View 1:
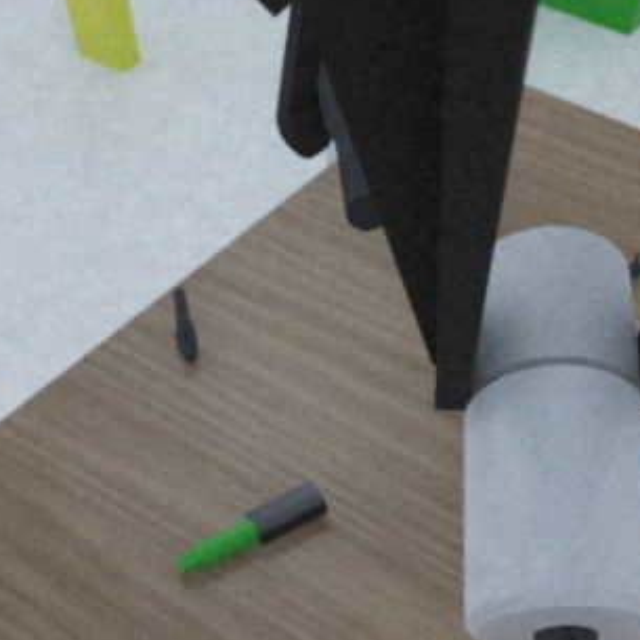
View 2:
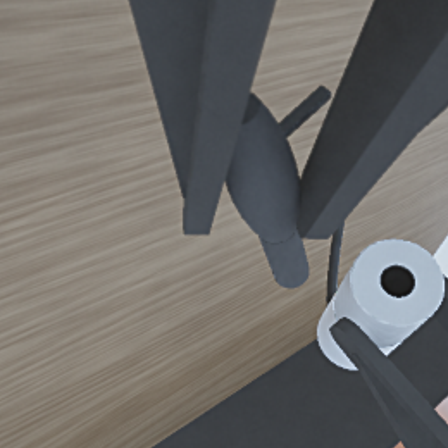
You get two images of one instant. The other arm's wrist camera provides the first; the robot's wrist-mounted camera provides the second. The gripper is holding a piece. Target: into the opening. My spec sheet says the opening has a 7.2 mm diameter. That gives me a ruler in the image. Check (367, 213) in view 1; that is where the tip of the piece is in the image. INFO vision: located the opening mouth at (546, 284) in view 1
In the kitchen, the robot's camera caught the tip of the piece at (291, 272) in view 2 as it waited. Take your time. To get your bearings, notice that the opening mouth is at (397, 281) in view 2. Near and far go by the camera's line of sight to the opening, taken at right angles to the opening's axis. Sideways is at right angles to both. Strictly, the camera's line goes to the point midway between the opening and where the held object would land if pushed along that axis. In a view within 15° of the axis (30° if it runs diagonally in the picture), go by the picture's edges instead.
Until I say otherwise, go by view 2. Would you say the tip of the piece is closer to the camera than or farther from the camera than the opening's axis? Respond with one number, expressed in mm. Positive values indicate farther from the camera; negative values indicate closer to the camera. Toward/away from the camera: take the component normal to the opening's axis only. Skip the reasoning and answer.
-19.7
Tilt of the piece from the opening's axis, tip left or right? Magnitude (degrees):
12.4° right
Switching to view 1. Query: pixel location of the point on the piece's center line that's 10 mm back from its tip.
(361, 175)
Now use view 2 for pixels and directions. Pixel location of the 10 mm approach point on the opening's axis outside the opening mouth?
(411, 264)
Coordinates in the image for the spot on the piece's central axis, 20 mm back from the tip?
(277, 225)
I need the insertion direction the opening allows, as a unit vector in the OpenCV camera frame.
[0.04, 0.30, 0.95]
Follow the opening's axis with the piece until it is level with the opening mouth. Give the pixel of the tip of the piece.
(278, 309)
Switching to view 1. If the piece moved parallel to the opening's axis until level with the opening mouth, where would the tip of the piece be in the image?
(358, 337)
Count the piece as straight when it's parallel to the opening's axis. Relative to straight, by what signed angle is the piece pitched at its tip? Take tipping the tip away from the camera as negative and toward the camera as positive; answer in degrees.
+9.9°
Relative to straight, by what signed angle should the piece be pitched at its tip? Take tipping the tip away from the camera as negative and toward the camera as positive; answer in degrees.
-9.9°
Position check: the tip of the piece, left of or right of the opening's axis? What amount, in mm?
24.8 mm left
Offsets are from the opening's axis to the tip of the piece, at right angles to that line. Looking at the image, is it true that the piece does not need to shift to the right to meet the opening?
No
